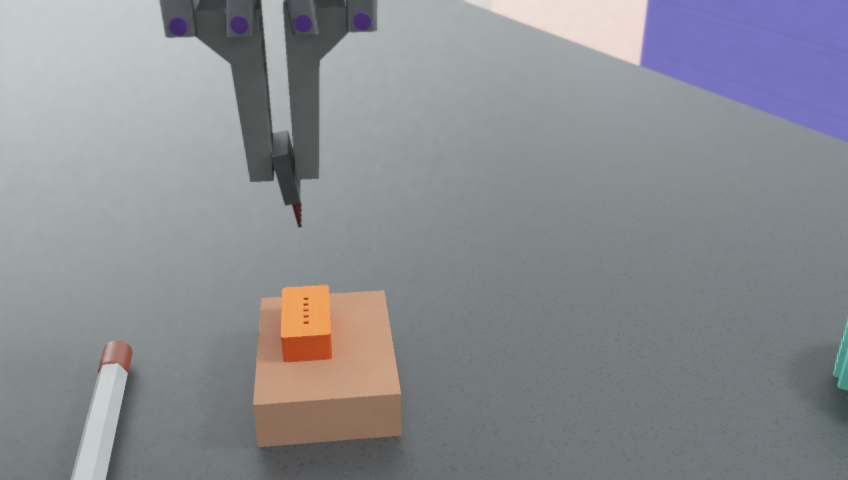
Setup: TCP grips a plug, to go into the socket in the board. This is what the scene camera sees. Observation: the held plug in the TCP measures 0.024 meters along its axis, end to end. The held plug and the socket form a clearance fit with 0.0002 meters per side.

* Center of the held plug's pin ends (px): [300, 216]
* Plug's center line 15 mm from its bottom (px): [287, 170]
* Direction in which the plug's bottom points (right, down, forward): [0.18, 0.86, 0.47]
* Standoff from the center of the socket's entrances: 33.5 mm
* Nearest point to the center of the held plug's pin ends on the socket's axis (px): [298, 214]
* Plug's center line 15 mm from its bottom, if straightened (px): [296, 169]
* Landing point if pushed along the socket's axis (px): [307, 311]
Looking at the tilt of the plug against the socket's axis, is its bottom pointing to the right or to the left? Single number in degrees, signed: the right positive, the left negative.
10
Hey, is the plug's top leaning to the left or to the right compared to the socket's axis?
Left
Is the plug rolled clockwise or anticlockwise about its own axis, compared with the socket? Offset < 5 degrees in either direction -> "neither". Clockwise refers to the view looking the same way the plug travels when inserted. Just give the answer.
neither
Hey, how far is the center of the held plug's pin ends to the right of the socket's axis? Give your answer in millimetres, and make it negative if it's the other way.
0.4
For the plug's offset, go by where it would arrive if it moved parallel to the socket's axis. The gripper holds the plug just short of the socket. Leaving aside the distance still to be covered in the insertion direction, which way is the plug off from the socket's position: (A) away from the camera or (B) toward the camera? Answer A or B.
B
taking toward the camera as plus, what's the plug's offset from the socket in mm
+1.1 mm
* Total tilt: 10 degrees
